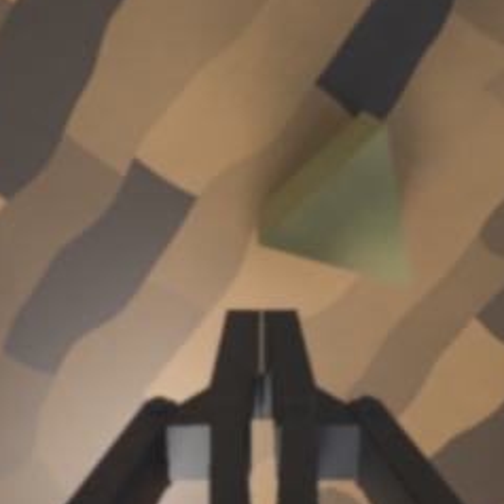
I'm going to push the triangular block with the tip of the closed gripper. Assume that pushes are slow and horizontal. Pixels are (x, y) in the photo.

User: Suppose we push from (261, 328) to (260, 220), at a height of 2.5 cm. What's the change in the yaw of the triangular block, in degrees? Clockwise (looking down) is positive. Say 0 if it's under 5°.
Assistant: 30
